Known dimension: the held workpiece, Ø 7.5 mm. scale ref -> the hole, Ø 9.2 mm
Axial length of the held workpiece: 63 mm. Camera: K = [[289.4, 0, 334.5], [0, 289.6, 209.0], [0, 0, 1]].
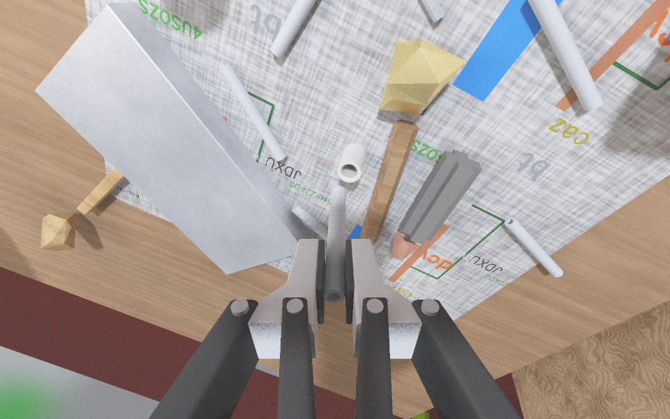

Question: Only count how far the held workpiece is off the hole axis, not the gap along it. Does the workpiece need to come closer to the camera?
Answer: No.
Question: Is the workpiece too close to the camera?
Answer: Yes.
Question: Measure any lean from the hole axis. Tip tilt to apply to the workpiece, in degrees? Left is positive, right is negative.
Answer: -8°
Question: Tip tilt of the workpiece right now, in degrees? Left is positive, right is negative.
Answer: +8°
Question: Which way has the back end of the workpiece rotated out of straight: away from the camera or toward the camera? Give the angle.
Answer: Toward the camera, 3°
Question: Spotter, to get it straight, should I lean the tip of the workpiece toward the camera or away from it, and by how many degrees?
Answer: Toward the camera, 3°
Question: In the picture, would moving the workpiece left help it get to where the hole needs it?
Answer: No
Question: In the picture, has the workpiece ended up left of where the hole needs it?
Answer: Yes
